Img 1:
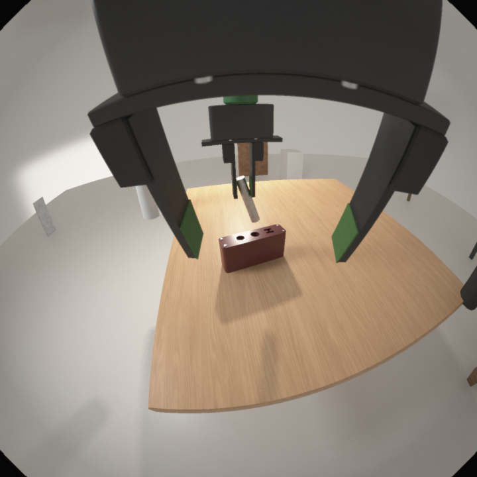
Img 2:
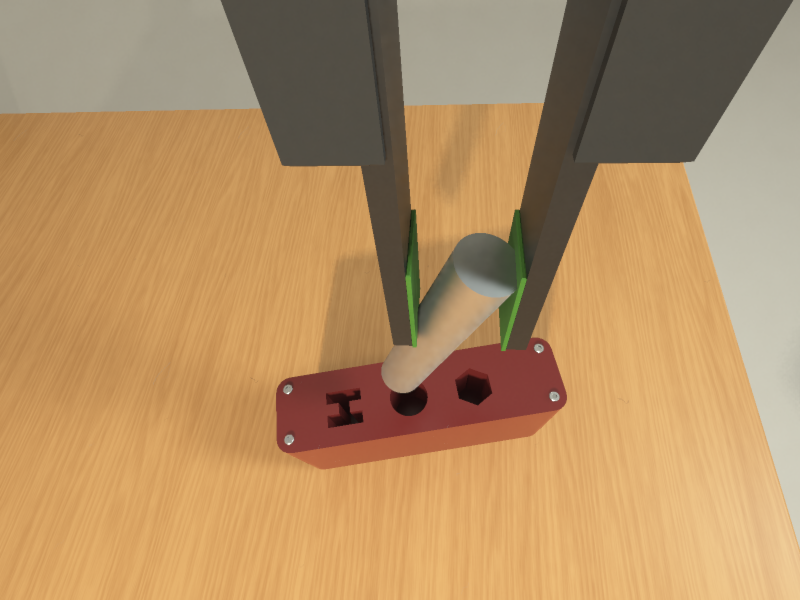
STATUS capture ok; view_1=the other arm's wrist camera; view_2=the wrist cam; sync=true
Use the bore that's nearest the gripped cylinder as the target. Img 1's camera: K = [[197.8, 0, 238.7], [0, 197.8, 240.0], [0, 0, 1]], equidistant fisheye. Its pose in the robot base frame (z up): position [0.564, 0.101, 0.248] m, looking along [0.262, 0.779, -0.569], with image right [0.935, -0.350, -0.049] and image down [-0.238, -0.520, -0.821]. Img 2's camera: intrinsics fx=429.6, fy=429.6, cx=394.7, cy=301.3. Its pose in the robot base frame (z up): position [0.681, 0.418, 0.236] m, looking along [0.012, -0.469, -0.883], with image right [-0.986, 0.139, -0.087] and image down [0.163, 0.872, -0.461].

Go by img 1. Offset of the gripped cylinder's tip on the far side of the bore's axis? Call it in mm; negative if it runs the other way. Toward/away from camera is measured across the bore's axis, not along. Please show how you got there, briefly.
Img 1: bottom at (255, 220), bore at (255, 234)
Img 2: bottom at (401, 372), bore at (408, 397)
Let g be the gap along the axis, d the offset away from img 1's camera, and s the offset to the right in img 1
s ≈ 1.1 mm
In img 1 it looks 23.9 mm out along the axis: 0.84 g + 0.55 d = 23.9
In img 2 it looks 9.1 mm out along the axis: 0.27 g - 0.85 d + 0.45 s = 9.1
Solving: g = 29.0 mm, d = -0.9 mm
Answer: -0.9
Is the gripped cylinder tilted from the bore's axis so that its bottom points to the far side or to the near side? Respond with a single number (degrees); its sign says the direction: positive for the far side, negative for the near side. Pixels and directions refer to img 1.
3
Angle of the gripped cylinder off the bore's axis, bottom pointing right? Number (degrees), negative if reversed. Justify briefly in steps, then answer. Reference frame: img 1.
Bottom at (255, 220)
50 mm back along its center line: (245, 194)
If it were straight, that would be at (255, 192)
The difference has a component of 9.4 px left
At about 0.64 px/mm, that's 9.4 / 0.64 = 14.7 mm
Its top leans asin(14.7 / 50) = 17° that way, so its bottom points right
Answer: 17
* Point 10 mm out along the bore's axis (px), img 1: (254, 229)
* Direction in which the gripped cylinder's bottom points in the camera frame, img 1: [0.34, 0.75, 0.56]
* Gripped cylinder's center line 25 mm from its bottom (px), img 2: (419, 349)
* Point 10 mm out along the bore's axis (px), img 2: (407, 390)
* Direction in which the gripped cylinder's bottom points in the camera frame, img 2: [-0.21, 0.43, 0.88]
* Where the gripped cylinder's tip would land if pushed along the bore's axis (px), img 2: (406, 394)
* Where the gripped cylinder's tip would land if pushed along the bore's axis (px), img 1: (255, 234)
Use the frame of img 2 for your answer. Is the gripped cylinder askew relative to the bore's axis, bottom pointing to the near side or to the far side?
Far side
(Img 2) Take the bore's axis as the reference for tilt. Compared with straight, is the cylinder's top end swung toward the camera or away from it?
The top end is swung toward the camera.
